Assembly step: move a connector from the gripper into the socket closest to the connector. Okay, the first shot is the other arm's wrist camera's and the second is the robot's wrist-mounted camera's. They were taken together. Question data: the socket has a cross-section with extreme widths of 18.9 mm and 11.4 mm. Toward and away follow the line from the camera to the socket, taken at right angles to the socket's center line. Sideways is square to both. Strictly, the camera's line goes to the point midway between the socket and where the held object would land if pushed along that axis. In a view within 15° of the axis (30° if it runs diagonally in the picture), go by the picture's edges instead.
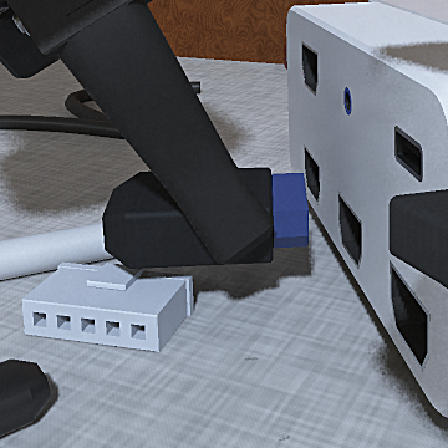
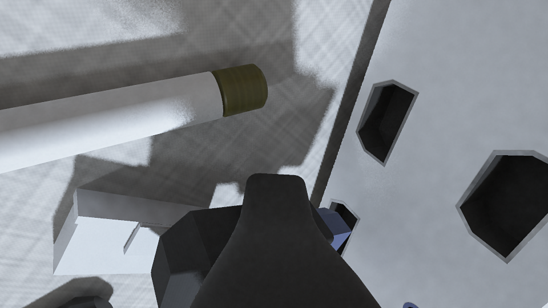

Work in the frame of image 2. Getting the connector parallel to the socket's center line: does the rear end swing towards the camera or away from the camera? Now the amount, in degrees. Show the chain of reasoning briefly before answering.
If it were straight, the connector would be seen about 55° from end-on
It's seen about 47° from end-on
Its rear end leans 55 - 47 = 8° towards the camera, so its leading end points away from the camera
Answer: Away, 8°

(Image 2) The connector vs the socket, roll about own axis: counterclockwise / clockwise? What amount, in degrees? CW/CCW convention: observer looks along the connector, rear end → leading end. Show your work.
Across its leading end, its midline runs from (315, 221) to (336, 252)
Matched to the socket, that would run from (314, 223) to (337, 250)
So it's rolled about 7° clockwise
Answer: Clockwise, 7°

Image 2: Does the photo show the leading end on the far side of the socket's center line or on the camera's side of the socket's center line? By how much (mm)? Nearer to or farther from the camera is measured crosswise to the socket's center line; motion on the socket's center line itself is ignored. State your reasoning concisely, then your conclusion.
Image 2: leading end at (325, 236), socket at (336, 227)
Image 1: leading end at (306, 211), socket at (349, 230)
Let g be the gap along the axis, d the offset away from image 2's camera, and s the offset downward in image 2
s ≈ 1.3 mm
In image 2 it looks 4.0 mm out along the axis: 0.8 g + 0.61 d = 4.0
In image 1 it looks 9.8 mm out along the axis: 0.97 g - 0.13 d - 0.21 s = 9.8
Solving: g = 9.6 mm, d = -6.0 mm
Answer: Camera's side, 6.0 mm

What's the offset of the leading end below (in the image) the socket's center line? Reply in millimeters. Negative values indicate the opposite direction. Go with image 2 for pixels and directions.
1.3

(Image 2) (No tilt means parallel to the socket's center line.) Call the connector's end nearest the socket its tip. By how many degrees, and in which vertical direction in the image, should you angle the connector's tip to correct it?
5° up

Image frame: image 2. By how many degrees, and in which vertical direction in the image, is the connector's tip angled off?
5° down
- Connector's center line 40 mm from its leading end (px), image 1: (139, 217)
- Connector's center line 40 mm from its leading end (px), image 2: (193, 265)
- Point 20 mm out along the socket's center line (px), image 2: (285, 245)
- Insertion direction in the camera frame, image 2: [0.86, -0.15, 0.49]
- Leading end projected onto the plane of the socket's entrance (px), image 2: (349, 227)
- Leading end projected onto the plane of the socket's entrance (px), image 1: (344, 206)
